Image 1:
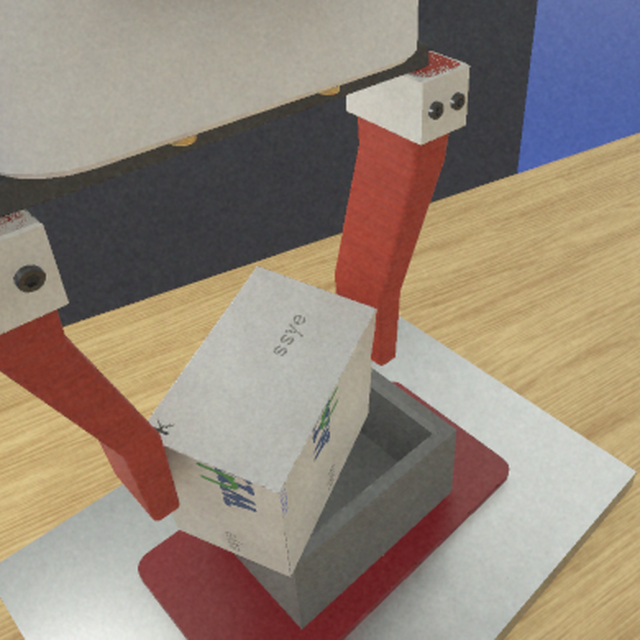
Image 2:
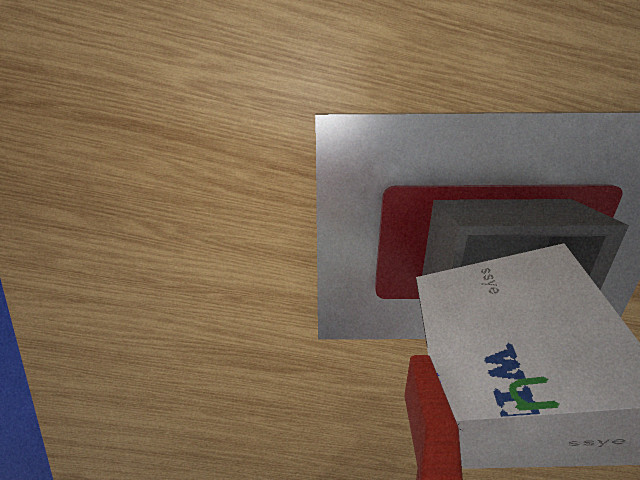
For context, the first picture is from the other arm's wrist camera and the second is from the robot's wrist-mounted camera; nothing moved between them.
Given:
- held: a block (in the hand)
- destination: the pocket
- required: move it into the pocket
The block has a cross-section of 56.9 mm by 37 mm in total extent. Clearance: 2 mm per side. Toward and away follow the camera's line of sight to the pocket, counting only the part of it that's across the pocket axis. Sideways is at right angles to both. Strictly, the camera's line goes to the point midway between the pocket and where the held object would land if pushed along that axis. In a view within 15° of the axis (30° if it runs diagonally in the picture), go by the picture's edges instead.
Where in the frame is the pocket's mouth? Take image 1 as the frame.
[329, 446]
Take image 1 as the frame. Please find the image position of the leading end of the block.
[279, 467]
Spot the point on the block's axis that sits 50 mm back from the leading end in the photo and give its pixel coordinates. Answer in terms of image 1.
[269, 388]
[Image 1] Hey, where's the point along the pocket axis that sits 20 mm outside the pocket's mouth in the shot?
[327, 406]
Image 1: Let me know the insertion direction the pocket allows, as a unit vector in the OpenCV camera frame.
[-0.04, 0.82, 0.57]
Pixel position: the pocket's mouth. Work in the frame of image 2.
[527, 278]
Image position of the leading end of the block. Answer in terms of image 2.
[491, 290]
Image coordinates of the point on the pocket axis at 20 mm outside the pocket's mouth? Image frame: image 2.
[556, 304]
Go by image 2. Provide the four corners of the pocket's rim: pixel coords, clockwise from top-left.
[471, 239], [609, 238], [578, 312], [455, 313]
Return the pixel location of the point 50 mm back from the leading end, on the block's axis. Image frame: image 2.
[536, 404]
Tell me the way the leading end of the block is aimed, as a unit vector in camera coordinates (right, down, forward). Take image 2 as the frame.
[0.12, -0.61, 0.78]
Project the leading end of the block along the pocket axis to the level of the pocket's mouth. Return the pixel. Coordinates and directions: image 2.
[482, 280]
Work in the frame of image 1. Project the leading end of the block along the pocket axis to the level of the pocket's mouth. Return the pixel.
[282, 484]
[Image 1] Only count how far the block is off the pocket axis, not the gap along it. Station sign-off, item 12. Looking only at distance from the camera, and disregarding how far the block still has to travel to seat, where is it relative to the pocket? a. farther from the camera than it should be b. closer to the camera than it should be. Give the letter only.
b
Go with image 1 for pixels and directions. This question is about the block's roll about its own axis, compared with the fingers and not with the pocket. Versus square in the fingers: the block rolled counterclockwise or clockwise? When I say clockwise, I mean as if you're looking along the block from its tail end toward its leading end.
Counterclockwise
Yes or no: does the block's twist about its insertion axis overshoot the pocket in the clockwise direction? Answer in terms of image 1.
No
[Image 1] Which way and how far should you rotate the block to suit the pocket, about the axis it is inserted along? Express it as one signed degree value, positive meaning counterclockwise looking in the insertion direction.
-24.2°
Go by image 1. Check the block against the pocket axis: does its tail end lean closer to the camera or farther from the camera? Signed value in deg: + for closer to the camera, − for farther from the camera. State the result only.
14.2
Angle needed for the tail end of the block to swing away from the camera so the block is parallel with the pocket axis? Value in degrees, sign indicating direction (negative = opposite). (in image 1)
14.2
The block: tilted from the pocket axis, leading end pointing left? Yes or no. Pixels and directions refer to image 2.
No
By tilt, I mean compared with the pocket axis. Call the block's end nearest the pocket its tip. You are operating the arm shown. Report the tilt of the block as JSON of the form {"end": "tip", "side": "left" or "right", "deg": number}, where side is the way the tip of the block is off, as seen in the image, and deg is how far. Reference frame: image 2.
{"end": "tip", "side": "right", "deg": 13.9}
